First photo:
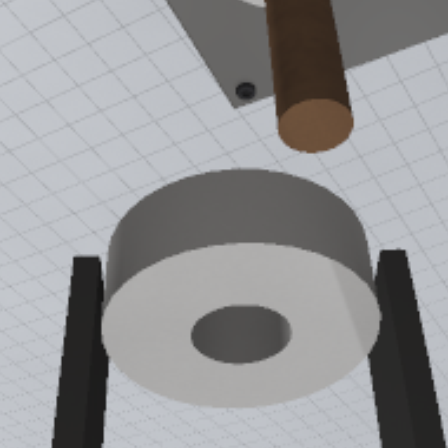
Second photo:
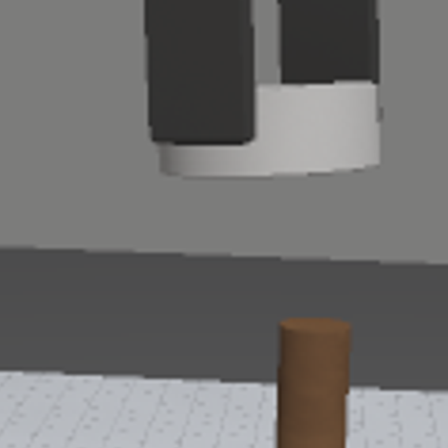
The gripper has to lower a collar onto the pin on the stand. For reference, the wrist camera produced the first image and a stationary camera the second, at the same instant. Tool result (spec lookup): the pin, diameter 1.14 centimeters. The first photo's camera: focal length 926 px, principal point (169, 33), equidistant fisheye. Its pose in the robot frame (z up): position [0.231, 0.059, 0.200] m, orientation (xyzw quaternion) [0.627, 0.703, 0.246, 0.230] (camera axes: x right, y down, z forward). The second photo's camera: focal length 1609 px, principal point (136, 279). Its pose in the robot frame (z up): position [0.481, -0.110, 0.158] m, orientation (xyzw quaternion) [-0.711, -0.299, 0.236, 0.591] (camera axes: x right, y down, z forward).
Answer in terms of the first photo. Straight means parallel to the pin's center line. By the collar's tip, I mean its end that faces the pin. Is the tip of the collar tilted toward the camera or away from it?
away
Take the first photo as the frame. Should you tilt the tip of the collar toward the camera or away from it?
toward
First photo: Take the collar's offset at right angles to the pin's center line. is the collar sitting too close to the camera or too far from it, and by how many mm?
too close to the camera, 3 mm
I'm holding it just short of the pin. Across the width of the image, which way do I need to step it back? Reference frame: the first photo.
To the right.
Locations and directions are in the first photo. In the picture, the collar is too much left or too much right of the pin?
Too much left
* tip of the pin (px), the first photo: (315, 126)
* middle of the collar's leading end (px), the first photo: (237, 261)
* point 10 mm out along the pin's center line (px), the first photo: (322, 176)
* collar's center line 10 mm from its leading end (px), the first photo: (240, 323)
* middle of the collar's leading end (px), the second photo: (268, 168)
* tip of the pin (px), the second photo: (315, 324)
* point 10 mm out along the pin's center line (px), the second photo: (317, 262)
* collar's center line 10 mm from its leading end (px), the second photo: (266, 101)
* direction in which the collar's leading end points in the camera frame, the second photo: [0.04, 0.99, 0.14]
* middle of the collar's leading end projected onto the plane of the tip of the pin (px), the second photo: (263, 336)
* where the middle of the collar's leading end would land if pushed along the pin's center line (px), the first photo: (231, 119)
